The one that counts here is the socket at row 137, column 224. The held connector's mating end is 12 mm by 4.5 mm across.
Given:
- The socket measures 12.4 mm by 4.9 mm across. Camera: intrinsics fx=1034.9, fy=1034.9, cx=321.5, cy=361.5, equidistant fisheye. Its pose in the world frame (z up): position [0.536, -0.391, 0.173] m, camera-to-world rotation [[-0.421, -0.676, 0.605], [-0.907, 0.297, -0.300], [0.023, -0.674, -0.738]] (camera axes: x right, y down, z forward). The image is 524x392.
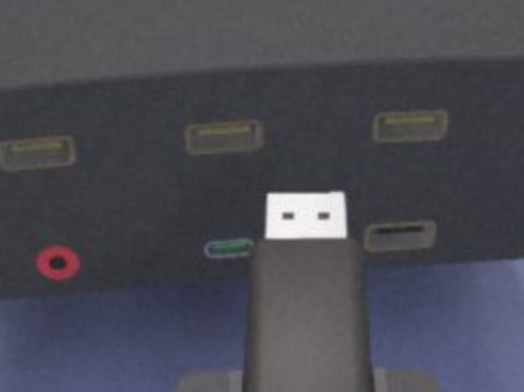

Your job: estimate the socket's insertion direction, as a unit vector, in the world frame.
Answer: [0.96, -0.29, 0.00]
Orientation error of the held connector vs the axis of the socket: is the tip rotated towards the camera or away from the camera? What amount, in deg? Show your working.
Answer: Tip at [305, 204]
30 mm back along its center line: [307, 343]
If it were straight, that would be at [333, 343]
The difference has a component of 3.4 px towards the camera
At about 5.06 px/mm, that's 3.4 / 5.06 = 0.7 mm
Its back end leans asin(0.7 / 30) = 1° that way, so its tip points away from the camera
Answer: Away, 1 degree
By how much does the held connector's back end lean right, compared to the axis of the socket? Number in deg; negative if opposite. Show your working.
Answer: Tip at [305, 204]
30 mm back along its center line: [307, 343]
If it were straight, that would be at [333, 343]
The difference has a component of 25.6 px left
At about 7.44 px/mm, that's 25.6 / 7.44 = 3.4 mm
Its back end leans asin(3.4 / 30) = 7° that way, so its tip points right
Answer: -7
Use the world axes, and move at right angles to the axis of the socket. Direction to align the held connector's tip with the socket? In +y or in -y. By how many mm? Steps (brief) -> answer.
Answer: Move right ≈ -11.8 mm, along [-0.29, -0.95, 0.11]
Move away from the camera ≈ 8.2 mm, along [-0.03, -0.10, -0.99]
y: -11.8 × -0.95 + 8.2 × -0.1 = 10.4 mm
Answer: +y, 10.4 mm
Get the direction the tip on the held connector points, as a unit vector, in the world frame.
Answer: [0.91, -0.40, -0.01]
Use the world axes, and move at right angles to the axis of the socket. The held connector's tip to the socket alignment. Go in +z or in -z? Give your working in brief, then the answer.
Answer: Move right ≈ -11.8 mm, along [-0.29, -0.95, 0.11]
Move away from the camera ≈ 8.2 mm, along [-0.03, -0.10, -0.99]
z: -11.8 × 0.11 + 8.2 × -0.99 = -9.4 mm
Answer: -z
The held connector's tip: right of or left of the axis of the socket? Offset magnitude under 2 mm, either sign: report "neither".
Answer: Right
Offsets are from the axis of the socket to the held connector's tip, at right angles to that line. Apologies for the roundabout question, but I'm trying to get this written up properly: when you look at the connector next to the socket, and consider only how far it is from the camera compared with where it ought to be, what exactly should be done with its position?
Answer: Move it farther from the camera
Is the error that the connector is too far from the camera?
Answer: No
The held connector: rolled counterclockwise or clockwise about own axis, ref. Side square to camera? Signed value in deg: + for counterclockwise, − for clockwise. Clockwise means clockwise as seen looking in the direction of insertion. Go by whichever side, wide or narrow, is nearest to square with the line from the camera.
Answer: 0
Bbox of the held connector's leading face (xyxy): [266, 192, 344, 216]
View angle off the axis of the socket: 35 degrees
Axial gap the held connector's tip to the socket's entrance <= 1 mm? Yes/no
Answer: No
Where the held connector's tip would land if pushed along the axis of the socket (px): [283, 90]
